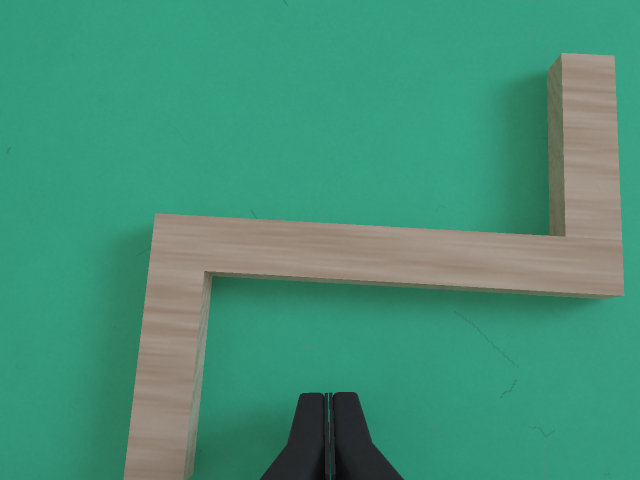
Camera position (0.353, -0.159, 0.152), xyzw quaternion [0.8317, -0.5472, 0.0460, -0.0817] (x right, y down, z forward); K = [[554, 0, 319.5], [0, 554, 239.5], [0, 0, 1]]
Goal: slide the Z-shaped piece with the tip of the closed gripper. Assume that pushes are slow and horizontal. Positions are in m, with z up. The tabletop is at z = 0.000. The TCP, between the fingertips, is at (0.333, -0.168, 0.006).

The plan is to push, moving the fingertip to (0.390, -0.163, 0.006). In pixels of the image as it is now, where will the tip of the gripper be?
(394, 221)

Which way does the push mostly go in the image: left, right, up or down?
up

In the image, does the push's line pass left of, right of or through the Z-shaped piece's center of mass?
Through it

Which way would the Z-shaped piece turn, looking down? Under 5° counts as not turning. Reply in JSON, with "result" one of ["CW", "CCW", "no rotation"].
{"result": "no rotation"}
